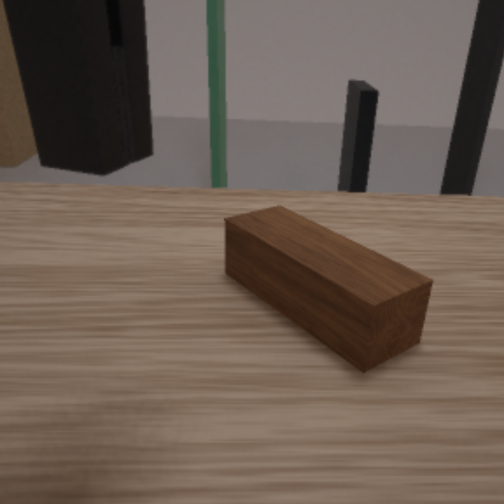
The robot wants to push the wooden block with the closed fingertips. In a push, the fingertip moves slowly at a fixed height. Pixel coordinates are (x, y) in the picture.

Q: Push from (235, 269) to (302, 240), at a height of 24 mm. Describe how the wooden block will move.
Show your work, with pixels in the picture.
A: In the picture, it goes mostly right.
The center of mass is at (315, 276). Projected to the push's height, it's at (315, 268).
The push's line passes above the center of mass.
Pushing right, above the center of mass, turns it clockwise.
Answer: It slides, and turns clockwise by about 40° (seen from above).
